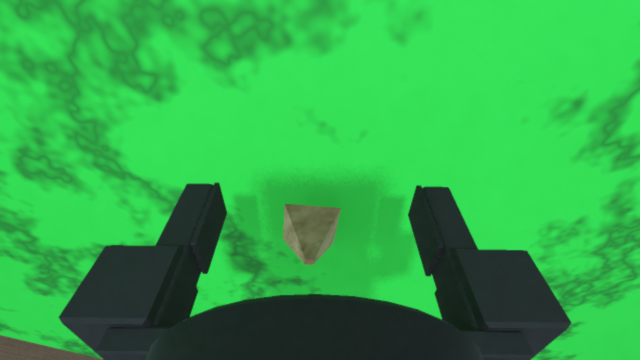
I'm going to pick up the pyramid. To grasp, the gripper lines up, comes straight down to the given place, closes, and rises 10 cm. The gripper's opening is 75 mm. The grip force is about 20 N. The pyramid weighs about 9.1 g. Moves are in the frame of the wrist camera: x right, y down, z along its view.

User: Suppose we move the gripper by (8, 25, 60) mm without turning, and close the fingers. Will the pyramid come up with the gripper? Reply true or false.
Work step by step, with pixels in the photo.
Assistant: Open fingertips: (268, 234) and (394, 236)
Their height above the table: 21 mm
Way in: clear.
The fingers overlap it by 2 mm from their tips.
They only catch its edge, so the first finger pushes it aside.
Answer: false

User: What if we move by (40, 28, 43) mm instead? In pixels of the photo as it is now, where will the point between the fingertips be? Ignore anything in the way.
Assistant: (392, 245)

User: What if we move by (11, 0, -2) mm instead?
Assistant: (347, 199)

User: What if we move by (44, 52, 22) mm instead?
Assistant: (412, 306)
